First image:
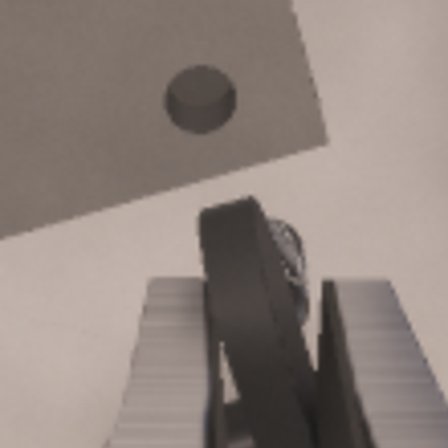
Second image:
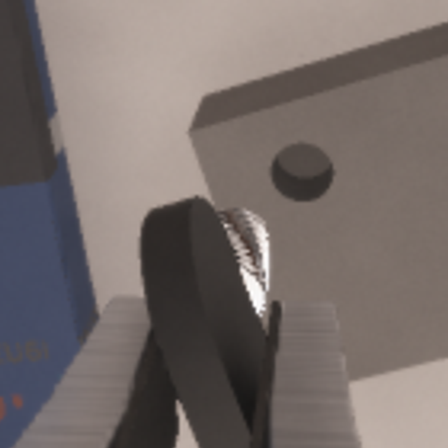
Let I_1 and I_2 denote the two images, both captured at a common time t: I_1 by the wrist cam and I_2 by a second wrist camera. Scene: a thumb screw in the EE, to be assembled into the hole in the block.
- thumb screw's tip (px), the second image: (234, 239)
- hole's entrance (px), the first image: (200, 100)
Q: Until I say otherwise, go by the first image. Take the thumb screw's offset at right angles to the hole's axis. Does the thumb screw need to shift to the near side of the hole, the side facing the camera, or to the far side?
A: near
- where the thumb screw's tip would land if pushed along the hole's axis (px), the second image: (257, 143)
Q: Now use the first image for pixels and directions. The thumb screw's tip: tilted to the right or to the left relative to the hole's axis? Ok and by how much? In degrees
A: right, 2°
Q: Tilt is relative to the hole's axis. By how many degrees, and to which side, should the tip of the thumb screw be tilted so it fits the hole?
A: 2° to the left
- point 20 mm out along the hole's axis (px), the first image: (203, 152)
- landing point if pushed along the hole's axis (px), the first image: (250, 132)
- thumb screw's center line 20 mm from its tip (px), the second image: (224, 311)
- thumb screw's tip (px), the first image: (265, 251)
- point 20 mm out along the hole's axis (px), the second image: (296, 218)
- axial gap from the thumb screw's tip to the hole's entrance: 40 mm
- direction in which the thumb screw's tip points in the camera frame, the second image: [0.07, -0.35, 0.93]
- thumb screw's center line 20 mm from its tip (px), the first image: (269, 321)
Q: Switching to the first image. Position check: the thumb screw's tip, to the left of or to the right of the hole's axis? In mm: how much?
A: right, 7 mm
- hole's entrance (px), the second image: (302, 172)
